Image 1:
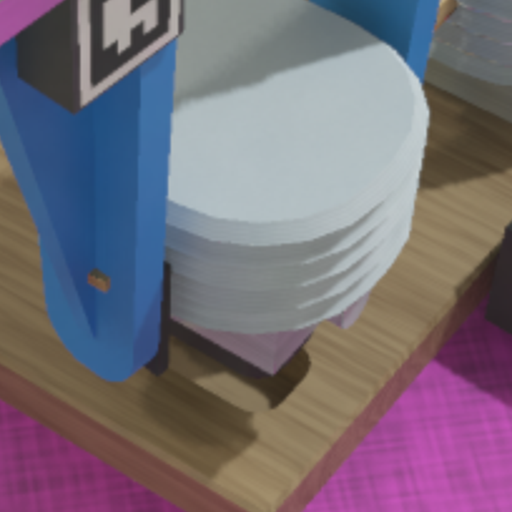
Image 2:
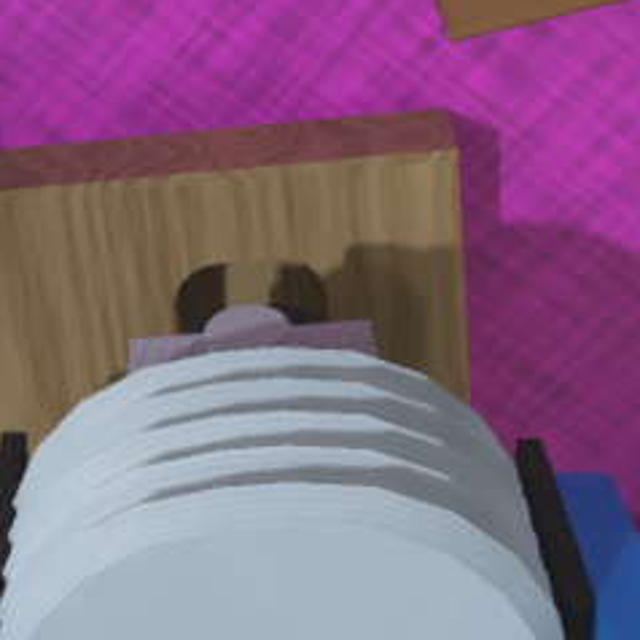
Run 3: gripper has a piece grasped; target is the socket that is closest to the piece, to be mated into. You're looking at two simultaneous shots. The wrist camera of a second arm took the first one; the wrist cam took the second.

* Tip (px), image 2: (261, 414)
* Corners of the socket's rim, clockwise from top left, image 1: (178, 276), (323, 357), (264, 422), (118, 338)
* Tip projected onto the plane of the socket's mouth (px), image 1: (220, 347)
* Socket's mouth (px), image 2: (258, 373)
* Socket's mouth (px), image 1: (220, 347)
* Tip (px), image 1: (221, 317)
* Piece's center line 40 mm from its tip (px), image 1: (234, 115)
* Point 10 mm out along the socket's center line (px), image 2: (262, 433)
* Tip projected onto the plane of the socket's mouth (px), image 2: (258, 374)
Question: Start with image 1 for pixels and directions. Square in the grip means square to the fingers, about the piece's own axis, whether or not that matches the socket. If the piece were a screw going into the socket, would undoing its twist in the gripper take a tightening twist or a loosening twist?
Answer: It would take a tightening twist of 6 degrees.
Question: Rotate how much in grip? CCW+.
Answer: -6°
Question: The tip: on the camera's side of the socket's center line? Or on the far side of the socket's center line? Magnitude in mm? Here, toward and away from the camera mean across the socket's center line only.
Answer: 0.0 mm
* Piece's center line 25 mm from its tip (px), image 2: (273, 592)
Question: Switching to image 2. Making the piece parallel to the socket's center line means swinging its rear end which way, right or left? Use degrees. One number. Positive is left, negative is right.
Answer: 0
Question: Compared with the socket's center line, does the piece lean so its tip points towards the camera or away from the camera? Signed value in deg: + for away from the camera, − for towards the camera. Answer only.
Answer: 0
